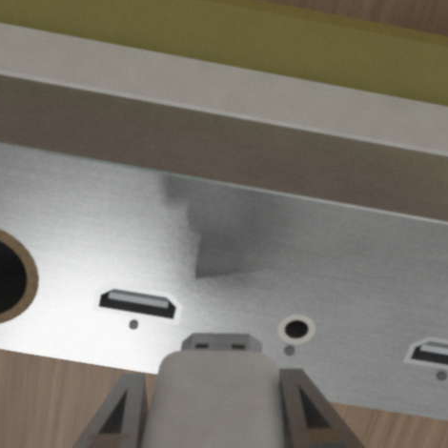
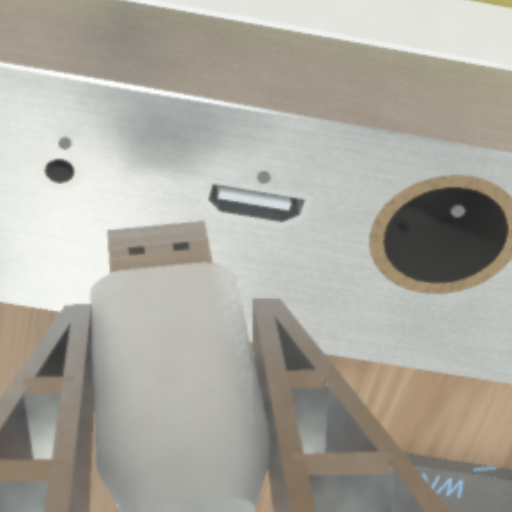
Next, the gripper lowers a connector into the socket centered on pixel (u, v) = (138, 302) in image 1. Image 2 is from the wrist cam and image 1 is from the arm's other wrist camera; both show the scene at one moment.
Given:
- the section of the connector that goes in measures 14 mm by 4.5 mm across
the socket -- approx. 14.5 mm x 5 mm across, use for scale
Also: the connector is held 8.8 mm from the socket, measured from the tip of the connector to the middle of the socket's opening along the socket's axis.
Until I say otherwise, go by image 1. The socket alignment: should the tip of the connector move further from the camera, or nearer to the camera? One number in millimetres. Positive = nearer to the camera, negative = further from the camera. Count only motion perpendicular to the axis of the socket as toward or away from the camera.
1

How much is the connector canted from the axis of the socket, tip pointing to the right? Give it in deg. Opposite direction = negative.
5.5

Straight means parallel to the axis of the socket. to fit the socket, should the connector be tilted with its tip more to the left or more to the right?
left

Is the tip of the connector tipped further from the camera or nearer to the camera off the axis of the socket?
Further

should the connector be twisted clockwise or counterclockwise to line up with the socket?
clockwise
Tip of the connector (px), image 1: [221, 343]
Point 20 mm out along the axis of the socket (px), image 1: [130, 385]
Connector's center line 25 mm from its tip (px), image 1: [213, 444]
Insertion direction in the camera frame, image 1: [0.02, -0.41, 0.91]
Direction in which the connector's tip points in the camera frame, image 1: [0.12, -0.25, 0.96]
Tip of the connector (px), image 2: [156, 234]
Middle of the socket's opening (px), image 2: [255, 204]
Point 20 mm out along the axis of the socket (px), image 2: [272, 303]
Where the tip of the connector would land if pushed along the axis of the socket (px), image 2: [155, 195]
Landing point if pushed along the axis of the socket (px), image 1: [219, 310]

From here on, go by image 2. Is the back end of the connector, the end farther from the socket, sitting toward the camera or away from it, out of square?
Away from it

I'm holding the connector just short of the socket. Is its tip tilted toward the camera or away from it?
Toward the camera.
